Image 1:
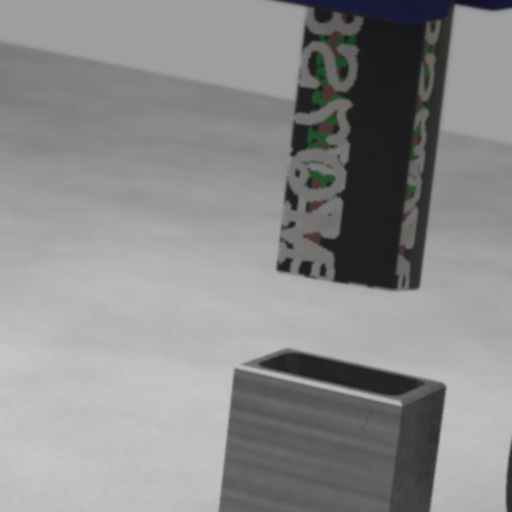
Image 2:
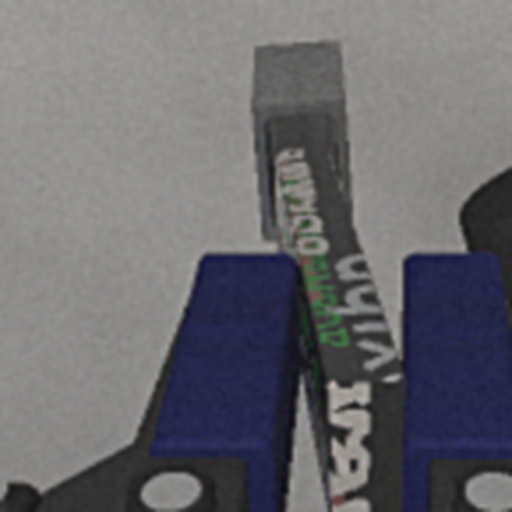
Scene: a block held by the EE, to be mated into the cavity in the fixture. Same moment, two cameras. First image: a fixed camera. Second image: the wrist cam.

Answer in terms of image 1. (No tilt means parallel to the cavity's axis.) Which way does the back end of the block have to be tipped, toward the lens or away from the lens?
Toward the lens
